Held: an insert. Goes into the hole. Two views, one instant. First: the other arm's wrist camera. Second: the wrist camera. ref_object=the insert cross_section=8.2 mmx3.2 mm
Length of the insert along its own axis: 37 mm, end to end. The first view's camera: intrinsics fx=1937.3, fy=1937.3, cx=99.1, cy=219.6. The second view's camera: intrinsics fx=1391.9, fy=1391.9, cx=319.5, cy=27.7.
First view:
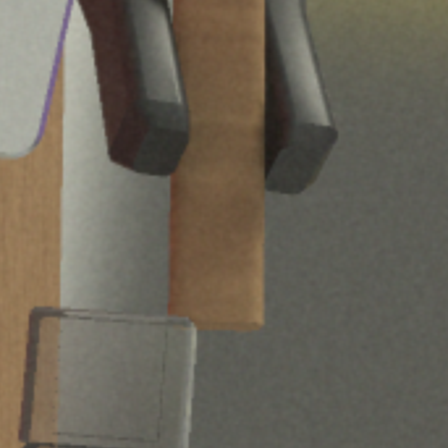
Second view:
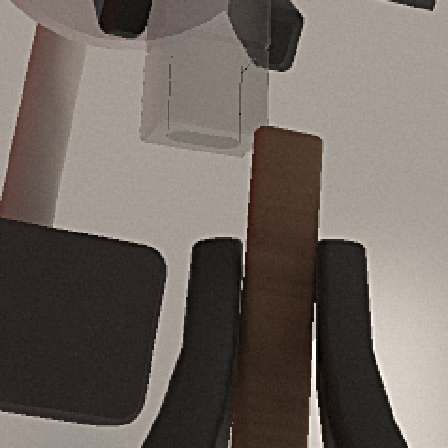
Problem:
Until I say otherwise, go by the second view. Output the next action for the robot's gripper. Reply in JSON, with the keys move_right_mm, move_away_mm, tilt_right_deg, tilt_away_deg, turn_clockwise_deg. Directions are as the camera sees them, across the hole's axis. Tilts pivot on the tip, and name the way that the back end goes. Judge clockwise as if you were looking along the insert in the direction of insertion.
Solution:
{"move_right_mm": -10.0, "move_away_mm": 3.3, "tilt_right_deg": 3, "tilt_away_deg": 4, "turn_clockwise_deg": 4}

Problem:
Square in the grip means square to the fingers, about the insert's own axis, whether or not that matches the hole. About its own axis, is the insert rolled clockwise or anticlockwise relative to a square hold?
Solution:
clockwise
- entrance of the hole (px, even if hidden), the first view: (115,316)
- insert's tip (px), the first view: (215,328)
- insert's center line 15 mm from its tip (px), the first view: (217,158)
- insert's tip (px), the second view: (288,134)
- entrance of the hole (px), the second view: (203,139)
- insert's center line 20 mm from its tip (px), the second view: (278,300)
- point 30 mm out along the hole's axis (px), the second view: (192,397)
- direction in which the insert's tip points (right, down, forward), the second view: [0.05, -0.87, 0.49]
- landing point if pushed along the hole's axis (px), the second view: (289,131)
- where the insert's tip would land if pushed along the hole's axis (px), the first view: (215,332)

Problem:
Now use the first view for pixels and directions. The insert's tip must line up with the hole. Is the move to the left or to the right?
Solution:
left

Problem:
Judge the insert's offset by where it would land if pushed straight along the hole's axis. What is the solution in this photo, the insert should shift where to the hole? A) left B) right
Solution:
A

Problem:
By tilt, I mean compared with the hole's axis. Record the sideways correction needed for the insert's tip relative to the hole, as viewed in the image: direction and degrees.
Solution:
Left, 4°

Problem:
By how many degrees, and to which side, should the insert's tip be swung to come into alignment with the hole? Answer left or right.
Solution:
4 degrees, left
